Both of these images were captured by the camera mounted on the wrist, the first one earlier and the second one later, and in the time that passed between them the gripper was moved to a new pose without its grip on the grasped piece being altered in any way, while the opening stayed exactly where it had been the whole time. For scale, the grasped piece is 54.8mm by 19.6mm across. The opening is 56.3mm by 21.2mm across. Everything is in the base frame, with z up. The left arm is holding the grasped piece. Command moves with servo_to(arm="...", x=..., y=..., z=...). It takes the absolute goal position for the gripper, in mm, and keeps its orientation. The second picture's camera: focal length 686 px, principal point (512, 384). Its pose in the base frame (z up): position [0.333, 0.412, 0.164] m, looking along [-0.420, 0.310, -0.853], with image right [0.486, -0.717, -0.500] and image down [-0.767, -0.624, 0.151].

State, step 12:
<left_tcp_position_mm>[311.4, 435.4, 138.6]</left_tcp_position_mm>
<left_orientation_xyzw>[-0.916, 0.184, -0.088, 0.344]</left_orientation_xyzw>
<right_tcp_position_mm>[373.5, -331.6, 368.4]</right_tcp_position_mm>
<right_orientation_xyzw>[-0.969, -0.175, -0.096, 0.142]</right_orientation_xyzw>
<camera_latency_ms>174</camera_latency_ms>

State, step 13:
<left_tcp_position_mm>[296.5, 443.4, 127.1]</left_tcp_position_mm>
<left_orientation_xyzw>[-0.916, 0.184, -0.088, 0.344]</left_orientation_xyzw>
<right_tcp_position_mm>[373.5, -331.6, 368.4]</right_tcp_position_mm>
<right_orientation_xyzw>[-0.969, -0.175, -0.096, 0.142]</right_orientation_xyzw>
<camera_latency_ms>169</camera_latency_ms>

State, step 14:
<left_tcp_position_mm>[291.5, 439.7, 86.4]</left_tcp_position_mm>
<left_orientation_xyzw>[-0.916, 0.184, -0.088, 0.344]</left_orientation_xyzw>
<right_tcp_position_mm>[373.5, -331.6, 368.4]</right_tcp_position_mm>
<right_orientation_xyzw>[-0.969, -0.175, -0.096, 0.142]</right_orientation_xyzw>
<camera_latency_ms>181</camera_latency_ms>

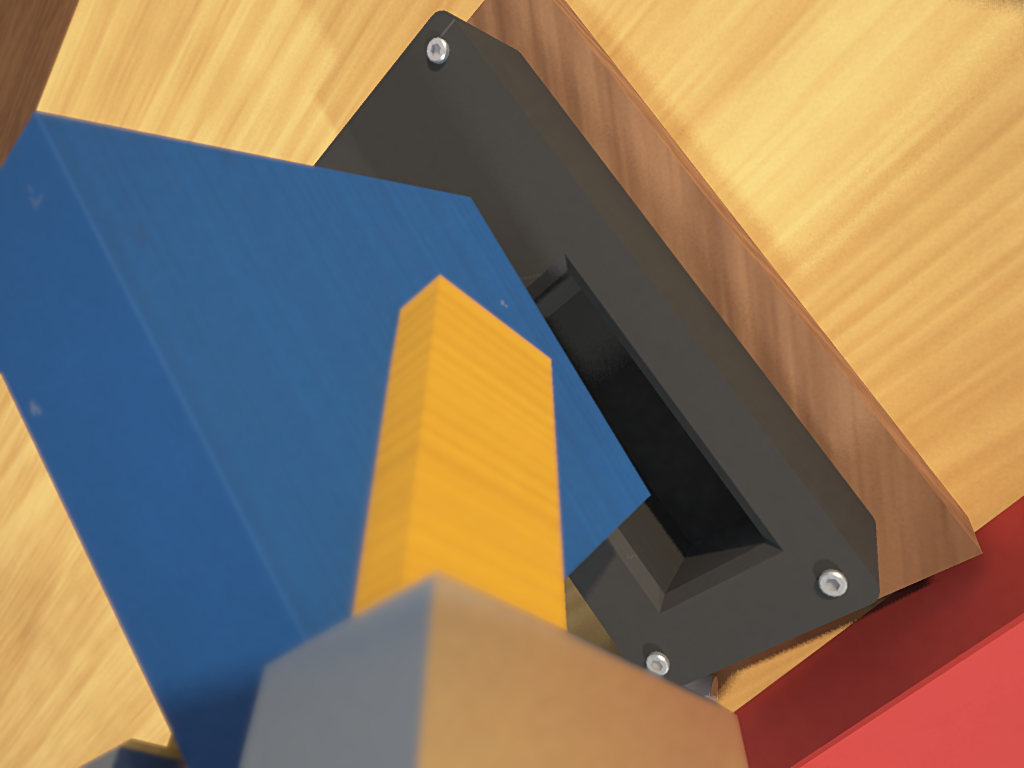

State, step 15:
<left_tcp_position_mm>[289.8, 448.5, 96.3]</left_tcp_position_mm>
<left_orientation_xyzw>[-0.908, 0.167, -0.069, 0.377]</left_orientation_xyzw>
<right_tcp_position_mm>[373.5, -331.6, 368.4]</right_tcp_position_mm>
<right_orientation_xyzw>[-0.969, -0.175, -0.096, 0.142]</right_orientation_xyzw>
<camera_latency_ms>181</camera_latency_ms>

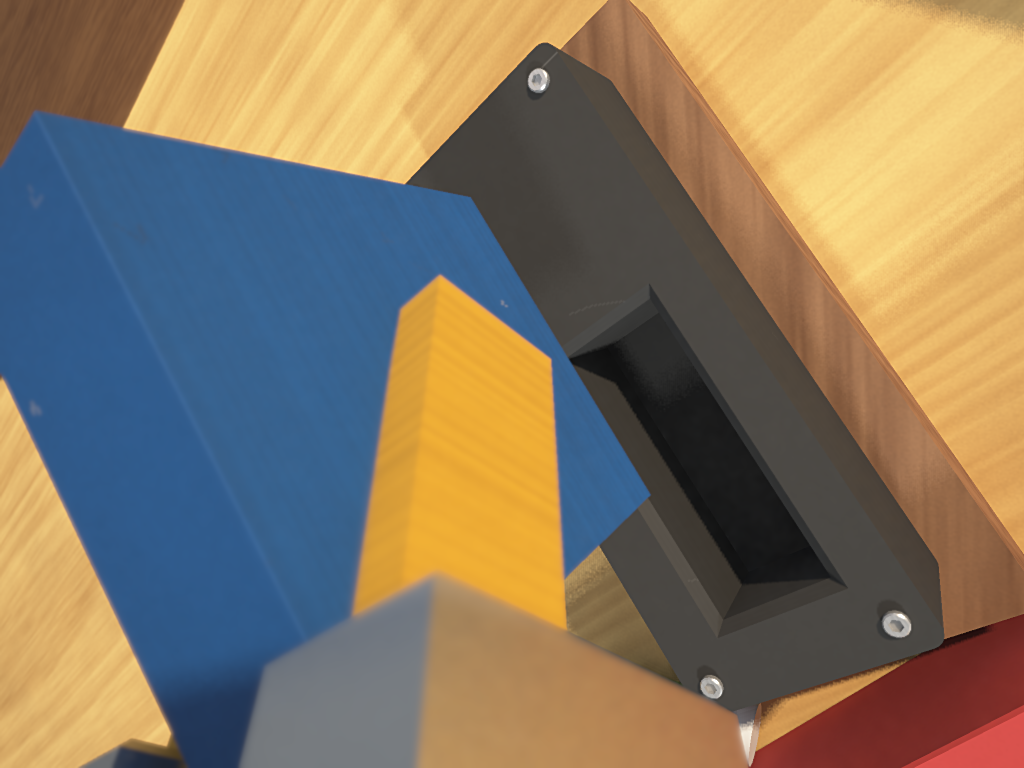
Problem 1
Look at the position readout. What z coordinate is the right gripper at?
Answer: 368.4
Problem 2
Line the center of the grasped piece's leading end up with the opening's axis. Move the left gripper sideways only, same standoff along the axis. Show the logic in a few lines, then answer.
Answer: Now at [289.8, 448.5, 96.3]
Move by [-2.1, -28.5, 0.0]
x: 289.8 - 2.1 = 287.7
y: 448.5 - 28.5 = 420.0
z: 96.3 + 0.0 = 96.3
Answer: servo_to(arm="left", x=287.7, y=420.0, z=96.3)
